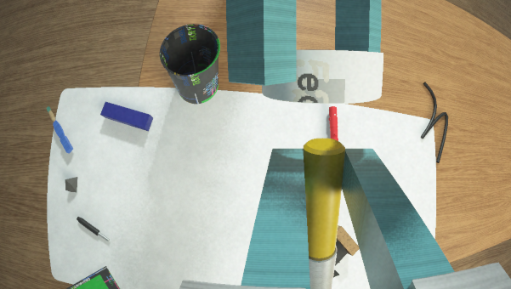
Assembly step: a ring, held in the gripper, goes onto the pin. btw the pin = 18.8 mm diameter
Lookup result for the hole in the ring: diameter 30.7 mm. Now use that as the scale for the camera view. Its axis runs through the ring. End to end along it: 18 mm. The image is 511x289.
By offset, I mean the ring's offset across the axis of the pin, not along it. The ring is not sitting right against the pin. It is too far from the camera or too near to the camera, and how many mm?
Too far from the camera, by 5.6 mm.
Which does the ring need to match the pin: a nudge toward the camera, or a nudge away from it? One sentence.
It needs a nudge toward the camera.
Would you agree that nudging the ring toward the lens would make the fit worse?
No
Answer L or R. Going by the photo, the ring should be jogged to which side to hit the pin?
R
